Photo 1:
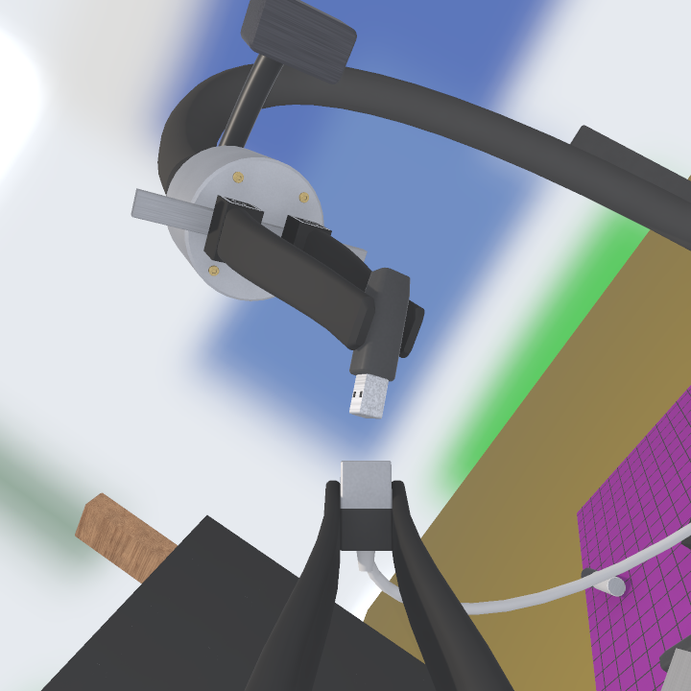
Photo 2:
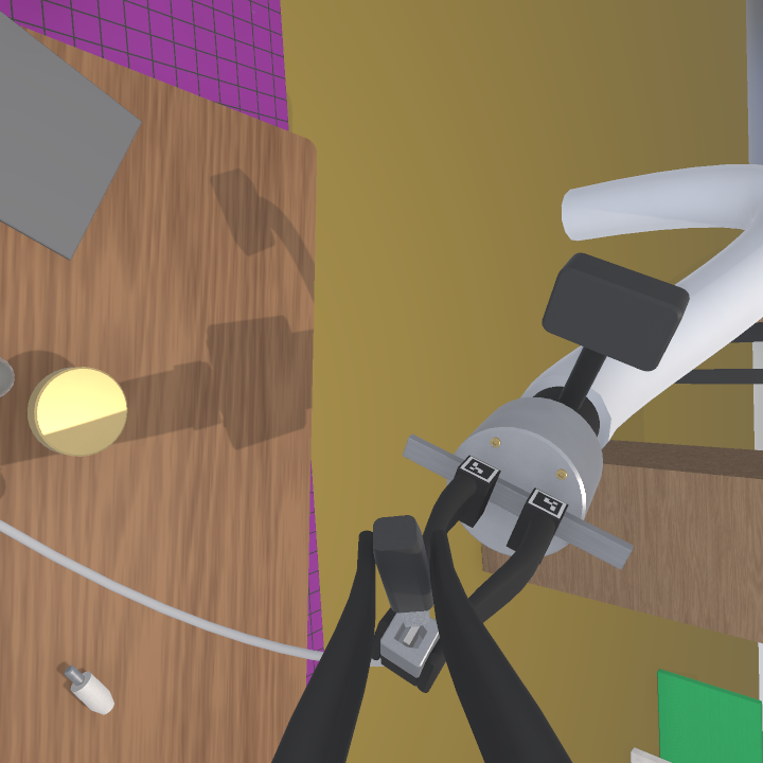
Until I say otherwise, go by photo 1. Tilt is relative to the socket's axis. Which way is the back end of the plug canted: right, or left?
It's canted right.
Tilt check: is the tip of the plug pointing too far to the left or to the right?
left
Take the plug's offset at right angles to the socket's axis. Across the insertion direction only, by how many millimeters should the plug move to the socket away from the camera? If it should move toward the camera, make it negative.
+2 mm
